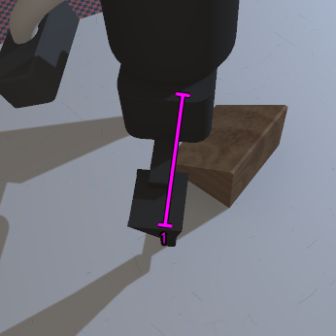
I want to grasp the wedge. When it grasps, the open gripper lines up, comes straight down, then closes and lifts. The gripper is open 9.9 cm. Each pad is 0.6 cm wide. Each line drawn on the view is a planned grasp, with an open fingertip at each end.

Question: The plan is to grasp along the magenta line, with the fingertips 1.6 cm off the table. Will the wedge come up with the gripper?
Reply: No.
